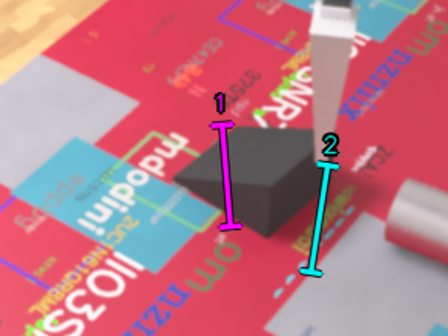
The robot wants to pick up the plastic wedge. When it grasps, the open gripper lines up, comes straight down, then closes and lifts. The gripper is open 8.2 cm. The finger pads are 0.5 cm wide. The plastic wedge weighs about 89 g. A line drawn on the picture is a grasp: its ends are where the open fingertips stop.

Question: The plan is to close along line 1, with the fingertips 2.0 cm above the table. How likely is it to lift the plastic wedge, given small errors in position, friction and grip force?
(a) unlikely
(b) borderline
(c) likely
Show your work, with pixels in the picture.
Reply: Open fingertips: (222, 125) and (230, 226)
Way in: clear.
The fingers overlap it by 0.8 cm from their tips.
They meet a corner or a slope.
That's too steep for friction to hold.
Answer: a
